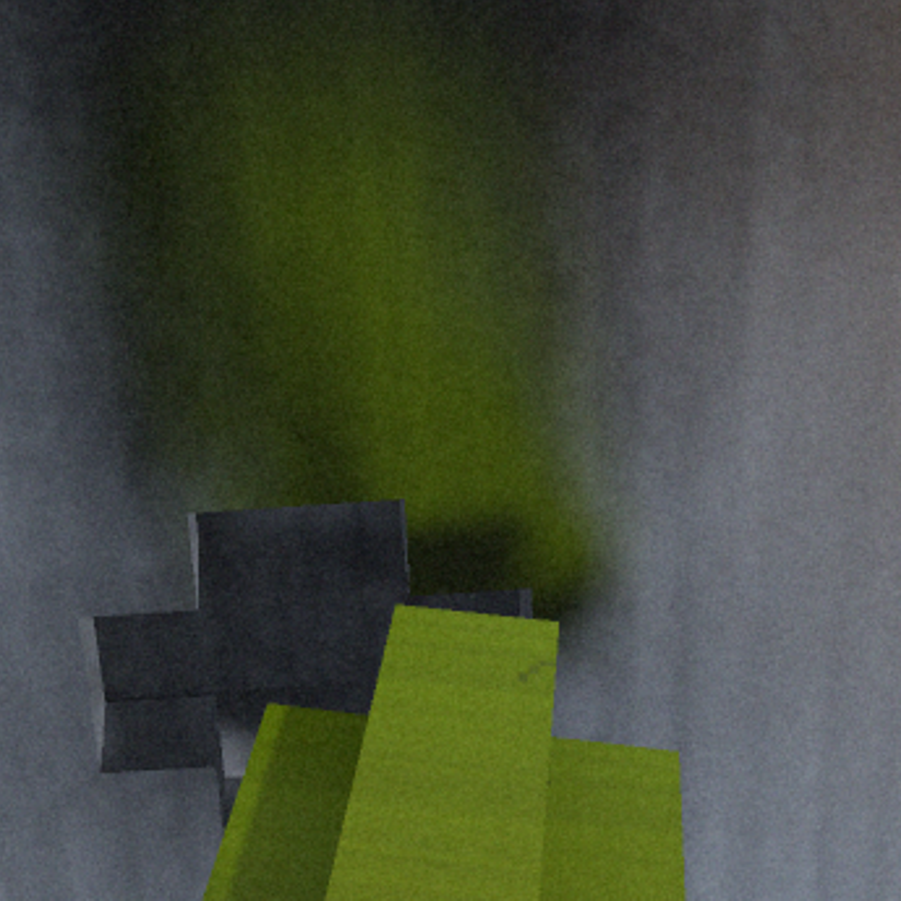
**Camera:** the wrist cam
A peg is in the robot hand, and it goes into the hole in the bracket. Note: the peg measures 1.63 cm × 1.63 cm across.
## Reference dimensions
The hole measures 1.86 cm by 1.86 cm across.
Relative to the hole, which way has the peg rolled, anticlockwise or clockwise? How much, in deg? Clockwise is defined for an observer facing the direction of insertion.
5 degrees clockwise

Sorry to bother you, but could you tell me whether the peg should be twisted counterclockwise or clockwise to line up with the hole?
Counterclockwise

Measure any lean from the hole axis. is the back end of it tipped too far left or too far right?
left

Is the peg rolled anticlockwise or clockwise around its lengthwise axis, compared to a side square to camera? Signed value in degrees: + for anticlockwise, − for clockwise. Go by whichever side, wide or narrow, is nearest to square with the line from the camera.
4

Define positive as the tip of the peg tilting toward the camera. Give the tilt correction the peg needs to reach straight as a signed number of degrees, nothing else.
15

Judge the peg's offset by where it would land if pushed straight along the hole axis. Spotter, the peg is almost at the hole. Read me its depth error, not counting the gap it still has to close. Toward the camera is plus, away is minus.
-2.4 mm
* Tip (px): x=466, y=788
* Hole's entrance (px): x=310, y=683
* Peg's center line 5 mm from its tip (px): x=457, y=857
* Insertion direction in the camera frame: [0.00, -0.48, 0.88]
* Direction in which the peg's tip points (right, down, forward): [0.19, -0.25, 0.95]
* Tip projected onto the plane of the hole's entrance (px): x=456, y=715
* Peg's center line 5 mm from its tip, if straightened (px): x=480, y=885
